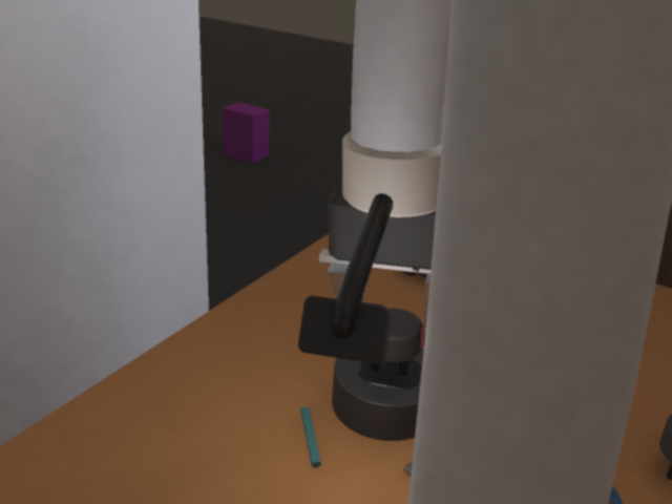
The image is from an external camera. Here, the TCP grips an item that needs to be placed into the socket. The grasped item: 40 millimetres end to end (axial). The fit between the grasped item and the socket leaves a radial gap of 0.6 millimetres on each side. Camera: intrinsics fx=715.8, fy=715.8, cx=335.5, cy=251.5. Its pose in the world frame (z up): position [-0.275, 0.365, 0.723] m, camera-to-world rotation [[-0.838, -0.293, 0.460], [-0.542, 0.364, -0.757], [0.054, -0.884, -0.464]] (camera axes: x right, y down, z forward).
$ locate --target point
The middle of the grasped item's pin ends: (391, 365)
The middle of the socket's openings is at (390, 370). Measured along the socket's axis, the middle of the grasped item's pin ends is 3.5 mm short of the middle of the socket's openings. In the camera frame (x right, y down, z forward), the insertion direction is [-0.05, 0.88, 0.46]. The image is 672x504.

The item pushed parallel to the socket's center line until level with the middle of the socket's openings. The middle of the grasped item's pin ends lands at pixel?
(390, 368)
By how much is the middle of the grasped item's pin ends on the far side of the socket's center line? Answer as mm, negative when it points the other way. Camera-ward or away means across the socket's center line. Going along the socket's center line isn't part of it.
+1.9
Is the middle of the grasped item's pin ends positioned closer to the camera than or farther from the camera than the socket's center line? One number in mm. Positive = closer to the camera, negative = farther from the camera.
-1.9
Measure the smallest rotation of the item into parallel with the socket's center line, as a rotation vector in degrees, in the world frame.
[1, -3, 0]
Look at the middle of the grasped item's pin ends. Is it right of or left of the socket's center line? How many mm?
right, 0.1 mm
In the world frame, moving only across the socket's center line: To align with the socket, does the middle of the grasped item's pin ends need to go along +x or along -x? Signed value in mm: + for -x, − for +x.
+0.7
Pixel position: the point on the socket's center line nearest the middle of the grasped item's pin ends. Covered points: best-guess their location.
(390, 366)
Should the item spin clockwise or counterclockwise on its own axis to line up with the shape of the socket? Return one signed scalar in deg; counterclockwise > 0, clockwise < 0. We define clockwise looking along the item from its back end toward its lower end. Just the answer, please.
+2
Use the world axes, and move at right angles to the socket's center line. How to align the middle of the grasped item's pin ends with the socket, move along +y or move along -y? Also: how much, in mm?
+y, 1.8 mm
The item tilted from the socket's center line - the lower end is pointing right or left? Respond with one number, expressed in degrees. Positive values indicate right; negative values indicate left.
+4
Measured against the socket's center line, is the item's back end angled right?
no
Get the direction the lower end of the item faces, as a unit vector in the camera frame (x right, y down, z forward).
[0.01, 0.89, 0.45]
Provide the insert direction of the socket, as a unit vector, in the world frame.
[0.00, 0.00, -1.00]
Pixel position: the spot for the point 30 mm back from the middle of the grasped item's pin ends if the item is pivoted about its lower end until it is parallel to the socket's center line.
(394, 333)
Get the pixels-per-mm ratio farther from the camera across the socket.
0.8
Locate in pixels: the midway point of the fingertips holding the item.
(391, 340)
